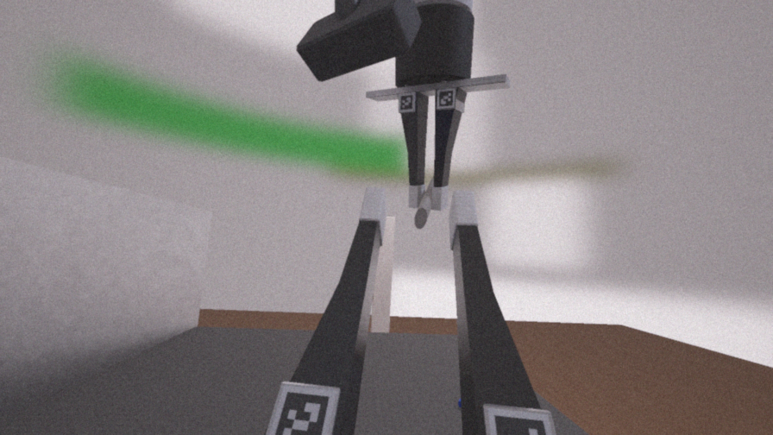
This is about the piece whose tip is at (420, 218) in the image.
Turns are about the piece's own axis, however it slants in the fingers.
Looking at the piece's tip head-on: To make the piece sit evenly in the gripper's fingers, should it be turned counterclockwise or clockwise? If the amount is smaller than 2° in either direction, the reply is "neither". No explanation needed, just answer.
Counterclockwise
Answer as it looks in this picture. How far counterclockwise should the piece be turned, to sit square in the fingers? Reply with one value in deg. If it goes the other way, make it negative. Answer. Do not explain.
15
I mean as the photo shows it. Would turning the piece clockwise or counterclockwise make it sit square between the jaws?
Counterclockwise
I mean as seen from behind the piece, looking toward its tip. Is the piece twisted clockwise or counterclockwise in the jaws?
Counterclockwise
